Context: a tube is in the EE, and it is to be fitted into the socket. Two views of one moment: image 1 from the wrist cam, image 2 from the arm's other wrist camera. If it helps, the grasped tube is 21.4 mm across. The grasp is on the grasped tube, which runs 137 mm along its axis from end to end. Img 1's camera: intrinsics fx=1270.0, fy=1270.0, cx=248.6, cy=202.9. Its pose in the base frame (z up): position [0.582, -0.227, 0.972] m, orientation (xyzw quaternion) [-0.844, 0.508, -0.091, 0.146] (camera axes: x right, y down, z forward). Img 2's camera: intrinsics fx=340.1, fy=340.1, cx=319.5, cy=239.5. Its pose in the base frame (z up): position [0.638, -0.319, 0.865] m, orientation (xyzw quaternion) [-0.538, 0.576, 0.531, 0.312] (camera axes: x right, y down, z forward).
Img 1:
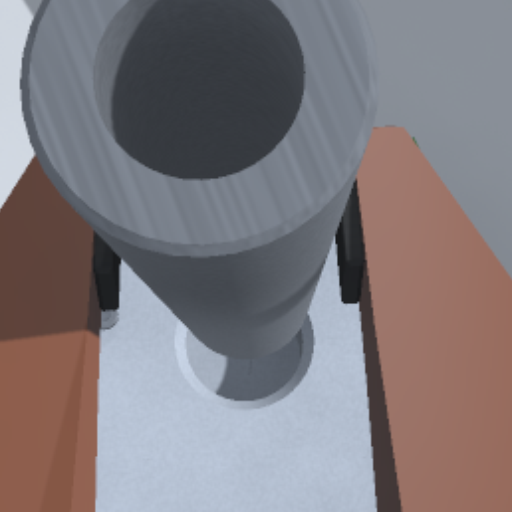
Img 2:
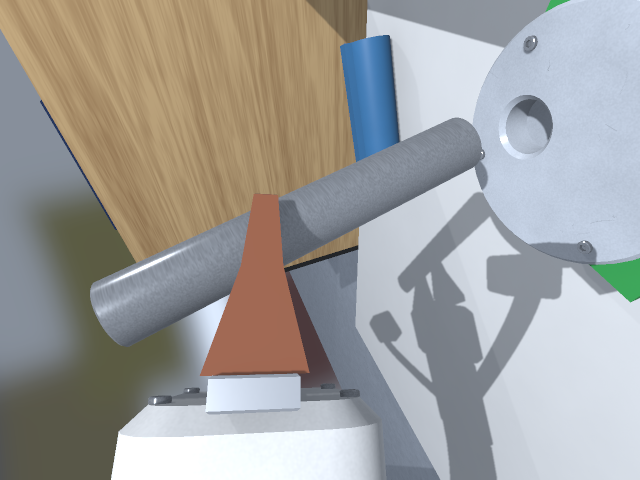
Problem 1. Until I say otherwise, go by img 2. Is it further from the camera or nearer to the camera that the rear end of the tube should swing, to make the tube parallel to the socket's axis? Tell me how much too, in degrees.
3° further
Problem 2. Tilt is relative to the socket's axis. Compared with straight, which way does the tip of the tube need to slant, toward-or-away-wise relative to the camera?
Toward the camera
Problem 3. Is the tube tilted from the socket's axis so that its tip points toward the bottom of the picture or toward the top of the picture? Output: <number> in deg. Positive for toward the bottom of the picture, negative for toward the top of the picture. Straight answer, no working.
-10
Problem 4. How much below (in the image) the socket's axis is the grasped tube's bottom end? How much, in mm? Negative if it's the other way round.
0.1
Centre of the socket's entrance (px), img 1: [244, 340]
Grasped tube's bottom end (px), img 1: [245, 294]
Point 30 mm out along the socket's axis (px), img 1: [245, 297]
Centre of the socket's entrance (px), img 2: [523, 128]
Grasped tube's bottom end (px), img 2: [459, 144]
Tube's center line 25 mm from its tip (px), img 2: [410, 168]
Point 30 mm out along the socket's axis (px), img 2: [464, 142]
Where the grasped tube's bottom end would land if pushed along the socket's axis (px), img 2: [523, 128]
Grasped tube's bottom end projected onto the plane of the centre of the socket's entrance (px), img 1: [244, 340]
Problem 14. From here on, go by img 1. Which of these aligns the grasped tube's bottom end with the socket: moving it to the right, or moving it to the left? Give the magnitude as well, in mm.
0.0 mm
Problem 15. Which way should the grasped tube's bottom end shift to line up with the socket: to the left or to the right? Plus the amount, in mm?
0.0 mm
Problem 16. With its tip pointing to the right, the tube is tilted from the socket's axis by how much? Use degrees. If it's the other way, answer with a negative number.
1
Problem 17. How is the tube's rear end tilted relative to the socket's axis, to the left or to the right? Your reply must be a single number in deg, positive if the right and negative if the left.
-1
